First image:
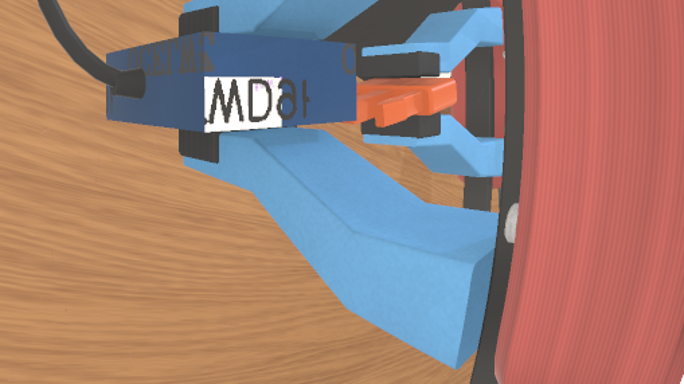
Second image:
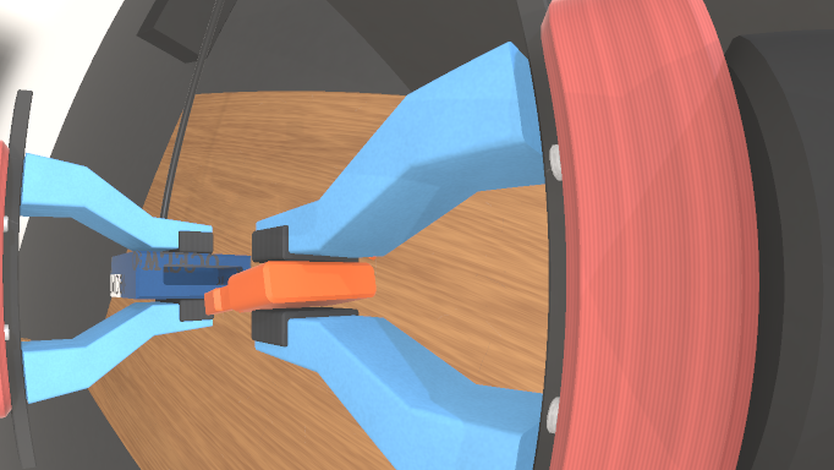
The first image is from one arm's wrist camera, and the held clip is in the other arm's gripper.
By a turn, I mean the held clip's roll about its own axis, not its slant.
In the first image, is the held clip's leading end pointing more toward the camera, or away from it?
toward
